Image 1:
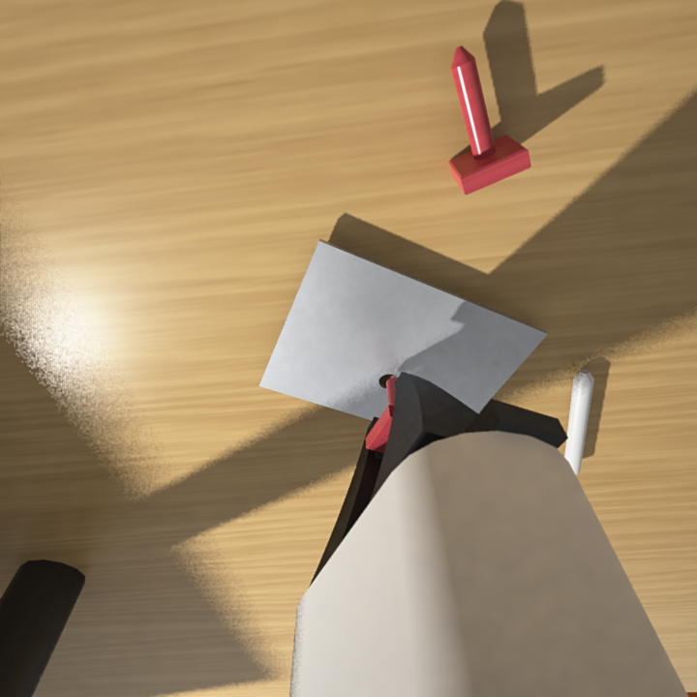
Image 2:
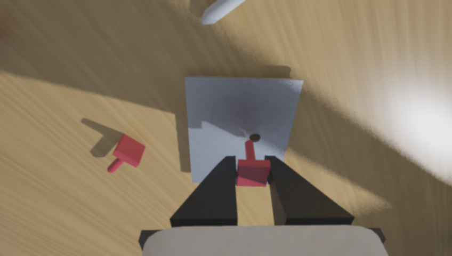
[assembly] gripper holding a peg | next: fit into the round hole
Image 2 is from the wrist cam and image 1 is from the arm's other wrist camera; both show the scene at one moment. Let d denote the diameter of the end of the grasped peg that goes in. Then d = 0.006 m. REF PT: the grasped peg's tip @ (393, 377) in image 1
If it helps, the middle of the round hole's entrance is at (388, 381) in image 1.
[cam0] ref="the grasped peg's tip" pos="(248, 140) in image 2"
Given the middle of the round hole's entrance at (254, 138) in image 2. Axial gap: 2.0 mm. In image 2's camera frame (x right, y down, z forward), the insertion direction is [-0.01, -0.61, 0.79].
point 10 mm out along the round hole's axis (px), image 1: (390, 399)
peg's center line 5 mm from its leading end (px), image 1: (394, 385)
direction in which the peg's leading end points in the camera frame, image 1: [-0.01, -0.60, 0.80]
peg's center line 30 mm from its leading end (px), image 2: (252, 174)
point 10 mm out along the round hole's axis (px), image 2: (256, 147)
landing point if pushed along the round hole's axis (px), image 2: (248, 138)
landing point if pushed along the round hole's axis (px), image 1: (392, 373)
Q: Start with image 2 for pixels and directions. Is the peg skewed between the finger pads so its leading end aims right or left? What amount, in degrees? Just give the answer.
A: 0°
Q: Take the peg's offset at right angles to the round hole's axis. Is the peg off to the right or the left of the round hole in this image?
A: The left
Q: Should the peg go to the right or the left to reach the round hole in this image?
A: The right
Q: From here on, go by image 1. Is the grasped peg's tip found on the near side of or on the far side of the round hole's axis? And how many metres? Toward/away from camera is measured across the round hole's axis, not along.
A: near side, 0.004 m
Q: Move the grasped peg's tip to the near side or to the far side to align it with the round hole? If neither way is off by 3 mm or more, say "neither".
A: far side
